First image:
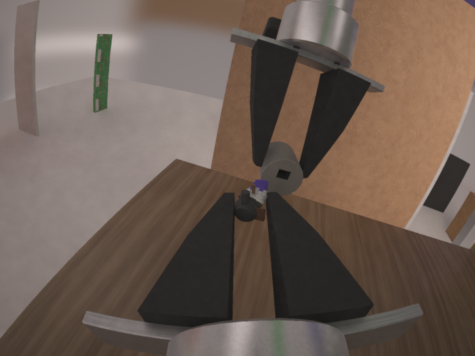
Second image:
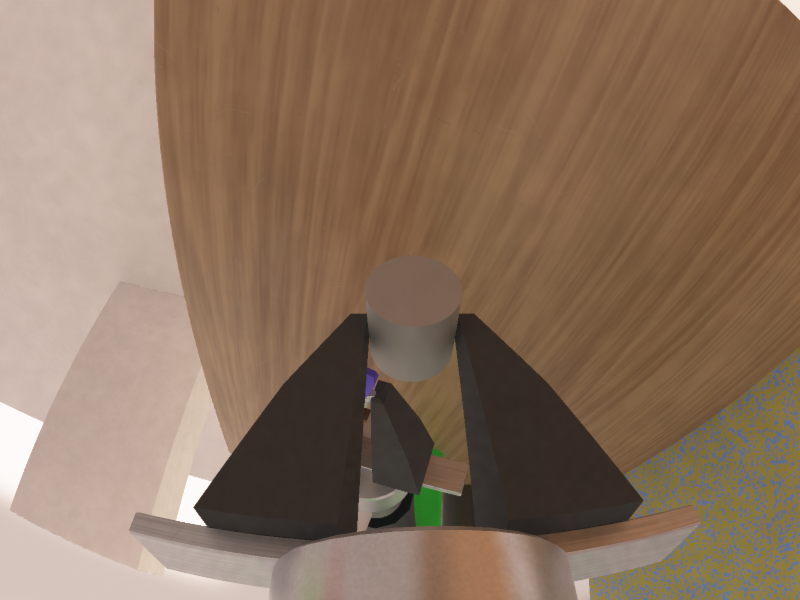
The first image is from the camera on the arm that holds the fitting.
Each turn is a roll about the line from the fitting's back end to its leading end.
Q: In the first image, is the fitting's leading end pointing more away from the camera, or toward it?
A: Away
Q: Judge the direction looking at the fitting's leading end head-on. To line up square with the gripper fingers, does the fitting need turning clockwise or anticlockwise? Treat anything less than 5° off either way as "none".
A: none
